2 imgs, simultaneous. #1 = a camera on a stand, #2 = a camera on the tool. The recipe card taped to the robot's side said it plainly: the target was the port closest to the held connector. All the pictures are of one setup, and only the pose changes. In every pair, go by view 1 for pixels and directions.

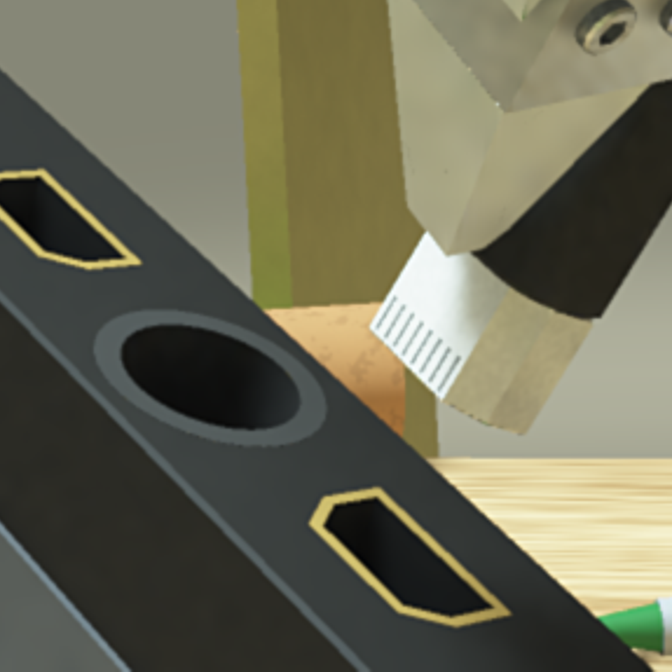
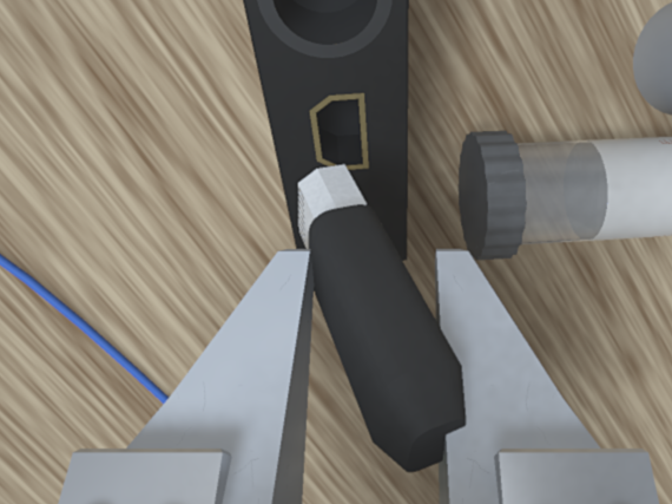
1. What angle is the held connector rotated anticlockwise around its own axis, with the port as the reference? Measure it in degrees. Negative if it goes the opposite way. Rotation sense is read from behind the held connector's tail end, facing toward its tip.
-8
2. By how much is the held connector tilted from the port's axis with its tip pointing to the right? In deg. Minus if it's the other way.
-10
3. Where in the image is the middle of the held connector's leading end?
(437, 375)
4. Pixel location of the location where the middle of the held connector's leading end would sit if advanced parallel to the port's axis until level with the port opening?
(363, 568)

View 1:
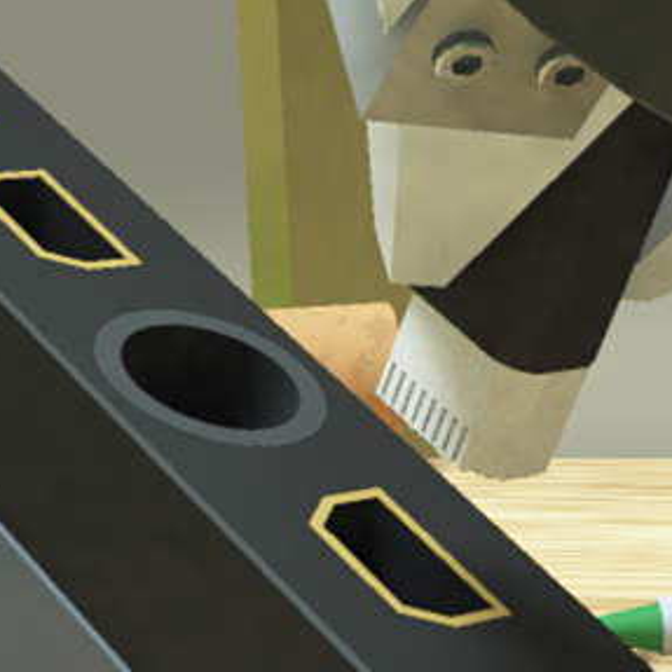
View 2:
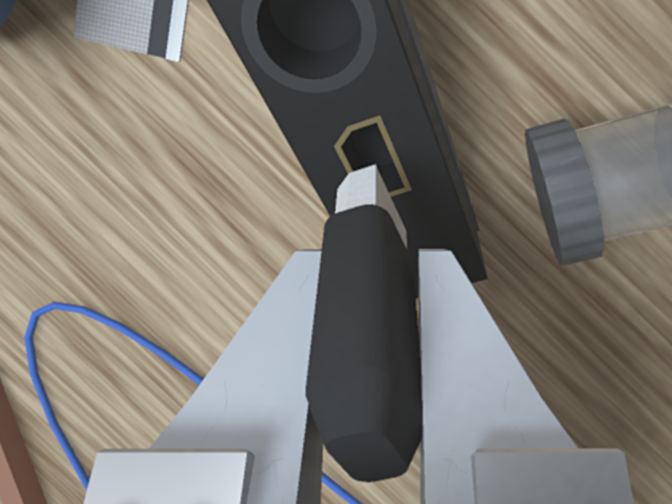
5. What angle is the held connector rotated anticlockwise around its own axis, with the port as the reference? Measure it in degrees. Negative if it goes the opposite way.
0
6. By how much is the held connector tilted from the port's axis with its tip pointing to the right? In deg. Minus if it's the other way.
0
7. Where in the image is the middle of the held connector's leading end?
(449, 427)
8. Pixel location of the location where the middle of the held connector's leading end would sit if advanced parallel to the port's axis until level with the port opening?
(398, 559)

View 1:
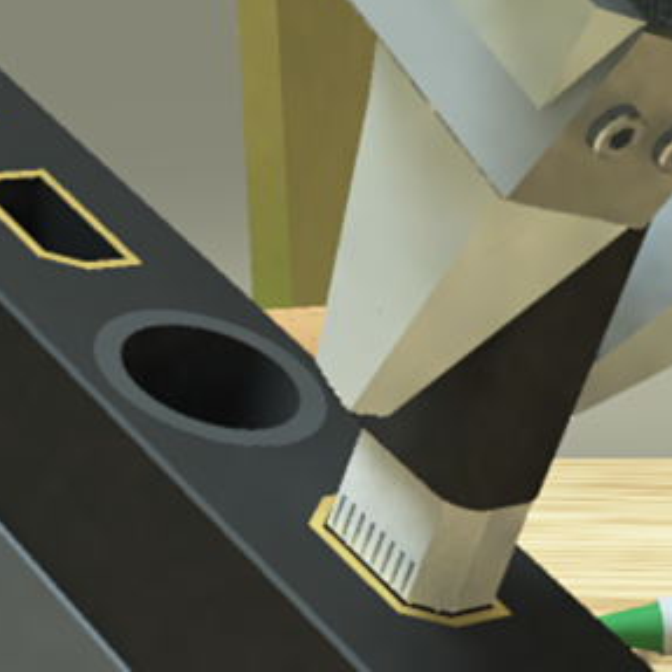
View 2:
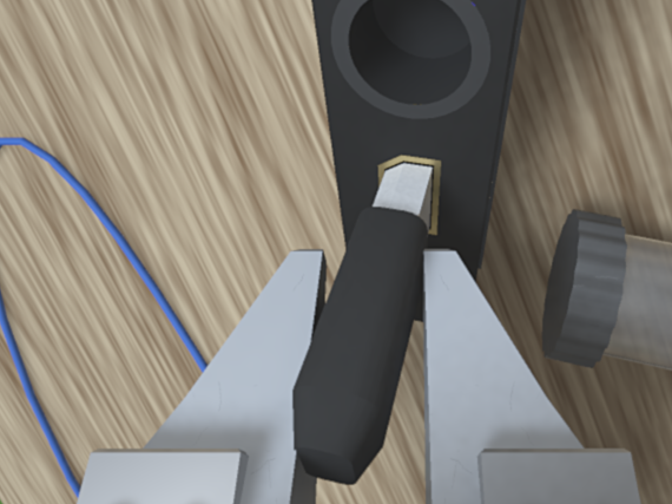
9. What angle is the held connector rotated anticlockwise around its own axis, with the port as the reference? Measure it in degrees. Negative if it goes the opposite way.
0
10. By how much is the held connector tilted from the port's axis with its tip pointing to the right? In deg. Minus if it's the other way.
0
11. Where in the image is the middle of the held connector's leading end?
(399, 557)
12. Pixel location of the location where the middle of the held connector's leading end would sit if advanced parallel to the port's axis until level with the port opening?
(398, 558)

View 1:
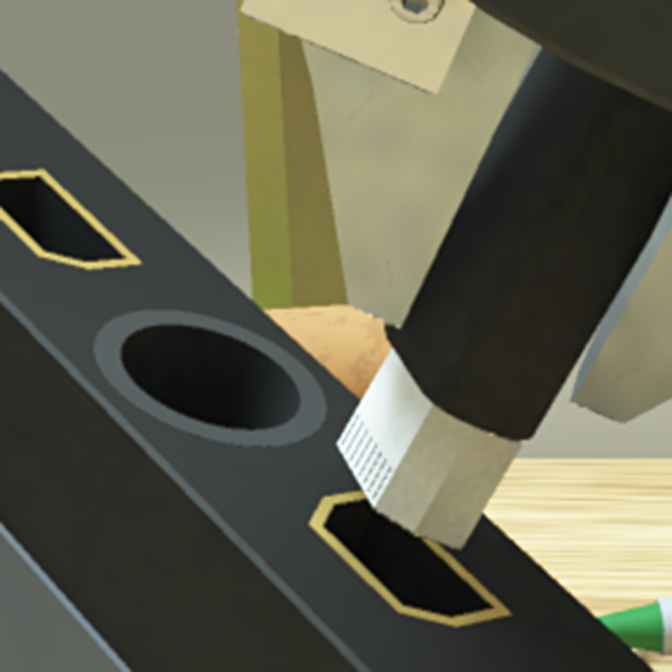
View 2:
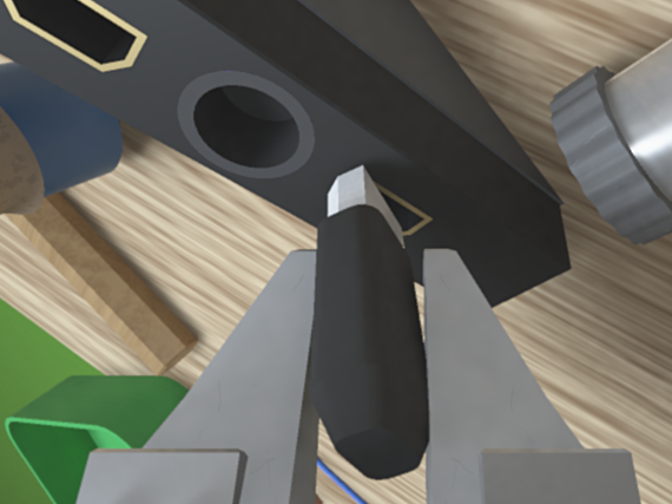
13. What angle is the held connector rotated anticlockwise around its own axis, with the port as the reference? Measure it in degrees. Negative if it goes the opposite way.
-25
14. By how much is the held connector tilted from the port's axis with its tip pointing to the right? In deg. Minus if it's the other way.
-8
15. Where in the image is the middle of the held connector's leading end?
(392, 491)
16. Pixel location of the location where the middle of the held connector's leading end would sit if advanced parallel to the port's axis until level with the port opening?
(380, 522)
